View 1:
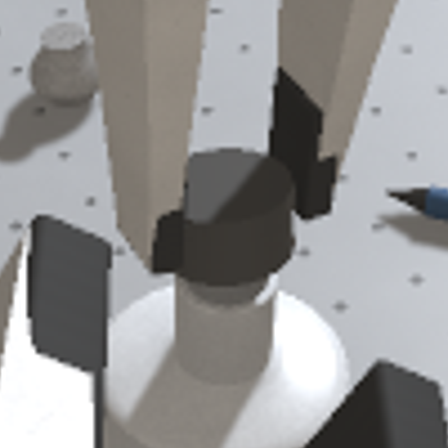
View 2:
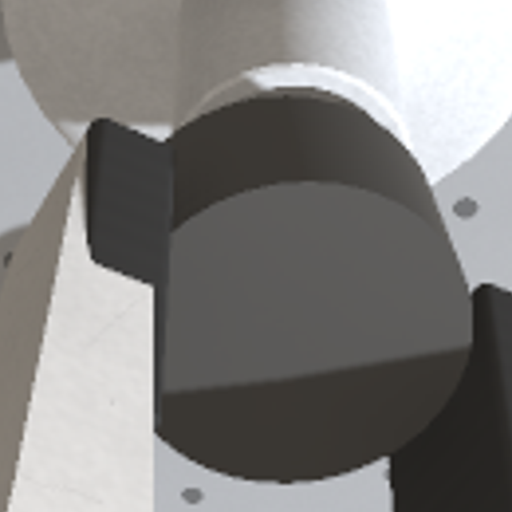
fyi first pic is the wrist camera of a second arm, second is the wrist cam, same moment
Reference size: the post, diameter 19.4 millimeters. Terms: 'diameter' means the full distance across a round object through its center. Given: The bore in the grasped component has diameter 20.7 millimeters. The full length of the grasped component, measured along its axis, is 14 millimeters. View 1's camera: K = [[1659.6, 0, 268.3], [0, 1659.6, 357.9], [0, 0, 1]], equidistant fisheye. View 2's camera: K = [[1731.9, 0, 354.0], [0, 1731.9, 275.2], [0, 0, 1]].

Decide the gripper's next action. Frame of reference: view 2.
Swing the grasped component's rear end 4.8° left and 8.6° to the far side, pivoting on its leading end. Shift the grasped component 1 mm right and 1 mm to the near side. Then push it straight on.

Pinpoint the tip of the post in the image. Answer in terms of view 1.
(226, 276)

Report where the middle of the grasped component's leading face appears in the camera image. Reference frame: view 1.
(227, 248)

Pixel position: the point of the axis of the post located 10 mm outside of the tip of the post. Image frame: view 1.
(228, 236)

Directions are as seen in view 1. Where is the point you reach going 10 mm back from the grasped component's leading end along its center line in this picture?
(224, 202)

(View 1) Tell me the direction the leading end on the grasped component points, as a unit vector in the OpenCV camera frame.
[0.04, 0.78, 0.62]

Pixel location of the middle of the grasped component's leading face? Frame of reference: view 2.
(277, 242)

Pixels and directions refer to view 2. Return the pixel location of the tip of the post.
(292, 169)

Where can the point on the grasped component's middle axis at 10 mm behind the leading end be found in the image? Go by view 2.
(292, 311)

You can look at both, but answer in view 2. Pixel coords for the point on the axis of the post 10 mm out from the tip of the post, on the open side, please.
(296, 247)

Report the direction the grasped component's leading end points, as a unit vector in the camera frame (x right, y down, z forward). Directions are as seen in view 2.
[-0.14, -0.51, 0.85]

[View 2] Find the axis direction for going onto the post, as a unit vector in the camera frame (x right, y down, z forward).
[-0.06, -0.64, 0.77]

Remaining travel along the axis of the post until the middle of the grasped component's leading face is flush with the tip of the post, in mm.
9 mm

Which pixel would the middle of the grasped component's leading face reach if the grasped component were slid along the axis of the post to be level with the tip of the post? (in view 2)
(274, 175)

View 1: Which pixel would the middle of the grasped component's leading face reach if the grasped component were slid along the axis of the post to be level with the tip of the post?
(225, 281)

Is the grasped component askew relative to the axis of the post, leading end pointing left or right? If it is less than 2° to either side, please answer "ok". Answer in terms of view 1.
Right

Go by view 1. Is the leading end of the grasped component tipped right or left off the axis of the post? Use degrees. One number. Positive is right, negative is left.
+5.5
